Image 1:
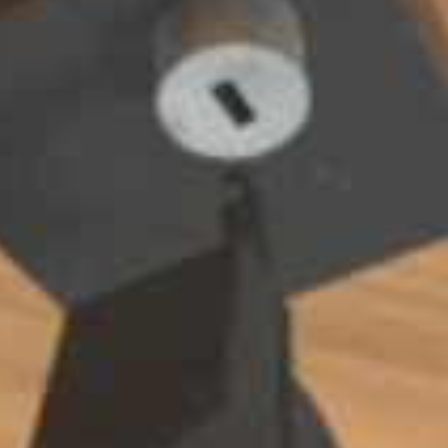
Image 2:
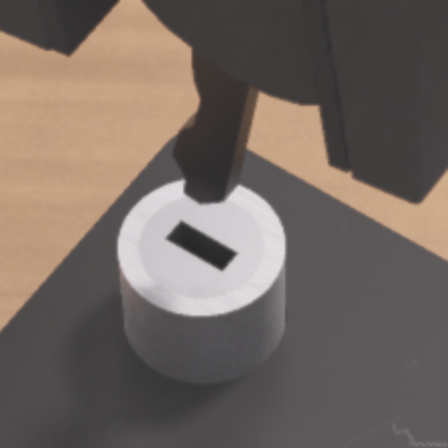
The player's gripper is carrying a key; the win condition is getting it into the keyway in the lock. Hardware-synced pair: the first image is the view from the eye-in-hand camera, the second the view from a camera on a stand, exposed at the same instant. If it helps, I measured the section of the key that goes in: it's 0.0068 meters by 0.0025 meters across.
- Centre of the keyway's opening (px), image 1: (233, 103)
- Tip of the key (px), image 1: (235, 173)
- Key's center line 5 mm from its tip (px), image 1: (241, 211)
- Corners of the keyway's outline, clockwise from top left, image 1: (207, 87), (230, 77), (259, 119), (237, 128)
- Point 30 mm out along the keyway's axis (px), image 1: (249, 311)
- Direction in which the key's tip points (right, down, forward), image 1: [-0.17, -0.82, 0.55]
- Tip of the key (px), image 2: (199, 191)
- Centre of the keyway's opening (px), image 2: (201, 246)
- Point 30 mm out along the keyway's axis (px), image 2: (193, 54)
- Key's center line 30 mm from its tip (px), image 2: (235, 15)
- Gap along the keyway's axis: 10.5 mm
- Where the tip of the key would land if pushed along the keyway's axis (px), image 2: (202, 253)
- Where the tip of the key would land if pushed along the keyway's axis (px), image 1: (230, 109)

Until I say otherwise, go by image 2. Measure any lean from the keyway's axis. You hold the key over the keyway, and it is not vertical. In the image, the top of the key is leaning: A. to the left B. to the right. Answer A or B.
B

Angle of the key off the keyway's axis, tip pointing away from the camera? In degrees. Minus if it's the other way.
6
